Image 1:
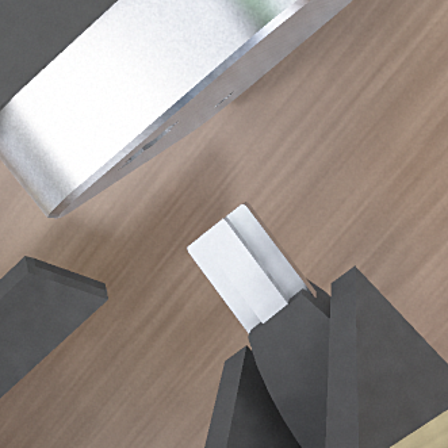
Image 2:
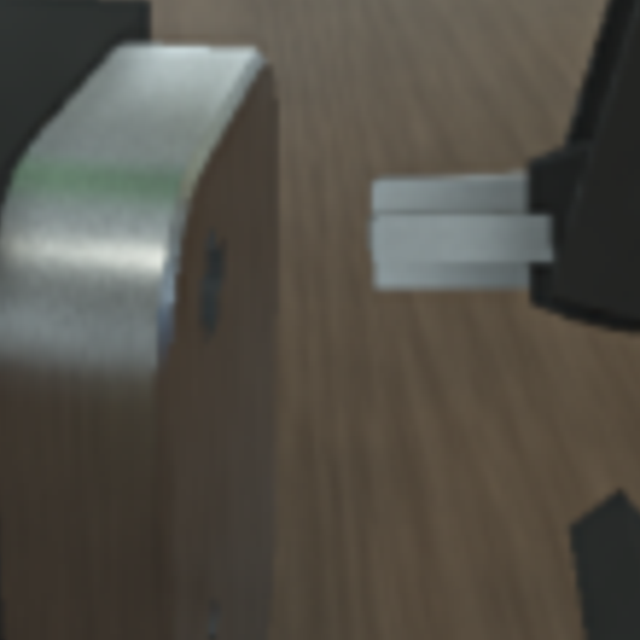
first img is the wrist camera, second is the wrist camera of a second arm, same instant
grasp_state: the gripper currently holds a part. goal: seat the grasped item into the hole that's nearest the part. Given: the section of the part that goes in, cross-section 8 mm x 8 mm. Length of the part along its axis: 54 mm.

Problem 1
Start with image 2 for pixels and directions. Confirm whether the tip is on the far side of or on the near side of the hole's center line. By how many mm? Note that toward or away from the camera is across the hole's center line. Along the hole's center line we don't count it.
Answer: 0 mm

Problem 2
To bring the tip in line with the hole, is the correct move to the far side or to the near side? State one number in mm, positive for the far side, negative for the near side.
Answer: 0

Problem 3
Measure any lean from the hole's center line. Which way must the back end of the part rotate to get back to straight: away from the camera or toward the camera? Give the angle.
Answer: Away from the camera, 2°

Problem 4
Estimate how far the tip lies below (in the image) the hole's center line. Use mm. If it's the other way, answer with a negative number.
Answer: -5

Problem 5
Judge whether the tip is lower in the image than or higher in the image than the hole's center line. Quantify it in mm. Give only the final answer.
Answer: Higher, 5 mm

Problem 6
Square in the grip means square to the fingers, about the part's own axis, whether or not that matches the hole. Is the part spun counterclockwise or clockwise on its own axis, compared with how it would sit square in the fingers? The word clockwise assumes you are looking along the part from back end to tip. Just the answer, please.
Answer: Clockwise

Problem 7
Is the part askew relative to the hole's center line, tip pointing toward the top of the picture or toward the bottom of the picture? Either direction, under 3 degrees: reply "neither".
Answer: Down

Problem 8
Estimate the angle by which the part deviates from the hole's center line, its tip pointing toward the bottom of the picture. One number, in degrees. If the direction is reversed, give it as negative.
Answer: 5

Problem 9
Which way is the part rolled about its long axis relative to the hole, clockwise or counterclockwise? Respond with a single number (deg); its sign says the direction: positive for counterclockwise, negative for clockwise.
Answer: -15

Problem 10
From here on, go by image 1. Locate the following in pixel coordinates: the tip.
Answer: [217, 223]

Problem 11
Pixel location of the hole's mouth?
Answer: [149, 145]

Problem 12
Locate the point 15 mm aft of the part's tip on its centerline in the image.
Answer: [299, 334]

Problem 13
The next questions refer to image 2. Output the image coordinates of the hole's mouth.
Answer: [211, 284]

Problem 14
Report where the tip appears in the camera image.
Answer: [376, 231]

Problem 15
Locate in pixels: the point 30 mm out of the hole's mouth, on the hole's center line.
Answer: [619, 315]

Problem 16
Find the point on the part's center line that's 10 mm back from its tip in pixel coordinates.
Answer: [512, 230]

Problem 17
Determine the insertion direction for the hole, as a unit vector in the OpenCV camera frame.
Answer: [-0.99, -0.07, 0.10]

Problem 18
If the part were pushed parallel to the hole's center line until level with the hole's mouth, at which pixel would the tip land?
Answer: [217, 219]

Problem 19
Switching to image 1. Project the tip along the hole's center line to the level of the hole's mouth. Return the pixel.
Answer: [149, 141]

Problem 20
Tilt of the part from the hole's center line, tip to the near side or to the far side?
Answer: Far side

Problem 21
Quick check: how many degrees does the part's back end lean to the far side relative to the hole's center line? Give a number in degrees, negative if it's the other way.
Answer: -5
